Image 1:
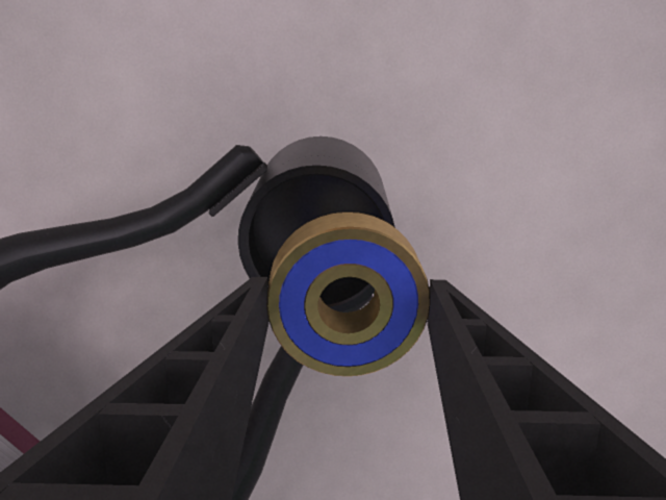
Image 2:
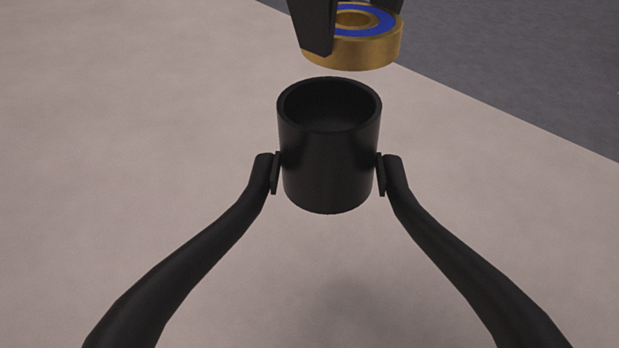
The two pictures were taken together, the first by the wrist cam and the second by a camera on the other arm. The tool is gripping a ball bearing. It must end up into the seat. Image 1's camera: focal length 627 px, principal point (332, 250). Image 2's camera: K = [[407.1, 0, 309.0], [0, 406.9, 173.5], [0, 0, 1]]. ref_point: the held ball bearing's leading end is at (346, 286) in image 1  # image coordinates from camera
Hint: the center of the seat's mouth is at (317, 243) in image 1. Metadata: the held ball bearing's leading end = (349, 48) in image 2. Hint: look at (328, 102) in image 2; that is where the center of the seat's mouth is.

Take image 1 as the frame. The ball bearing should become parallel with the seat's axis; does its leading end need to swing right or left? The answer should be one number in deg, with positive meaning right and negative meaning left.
2

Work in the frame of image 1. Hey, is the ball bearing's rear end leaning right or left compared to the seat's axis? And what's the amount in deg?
Right, 2 degrees

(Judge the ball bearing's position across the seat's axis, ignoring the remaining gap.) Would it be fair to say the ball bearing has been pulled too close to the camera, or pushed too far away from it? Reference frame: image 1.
pushed

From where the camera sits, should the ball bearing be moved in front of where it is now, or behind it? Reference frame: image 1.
in front

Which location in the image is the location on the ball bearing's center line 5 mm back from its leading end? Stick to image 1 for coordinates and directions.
(347, 296)

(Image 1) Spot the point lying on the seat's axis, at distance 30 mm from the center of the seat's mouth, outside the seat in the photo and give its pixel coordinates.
(311, 302)

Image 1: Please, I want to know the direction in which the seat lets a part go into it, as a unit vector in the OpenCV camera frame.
[0.01, -0.34, 0.94]

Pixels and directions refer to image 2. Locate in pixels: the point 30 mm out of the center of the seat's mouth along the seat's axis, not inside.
(330, 8)

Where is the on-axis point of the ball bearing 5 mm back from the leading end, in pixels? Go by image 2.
(350, 32)

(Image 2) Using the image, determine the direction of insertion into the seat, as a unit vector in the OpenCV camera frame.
[0.02, 0.73, 0.68]

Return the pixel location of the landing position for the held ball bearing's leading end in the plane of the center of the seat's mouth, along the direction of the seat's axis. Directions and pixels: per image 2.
(346, 97)

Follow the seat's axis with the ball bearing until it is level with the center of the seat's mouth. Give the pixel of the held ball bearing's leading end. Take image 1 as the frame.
(345, 254)

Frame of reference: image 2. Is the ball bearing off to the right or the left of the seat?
It's off to the right.

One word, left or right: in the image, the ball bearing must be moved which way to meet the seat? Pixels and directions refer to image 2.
left
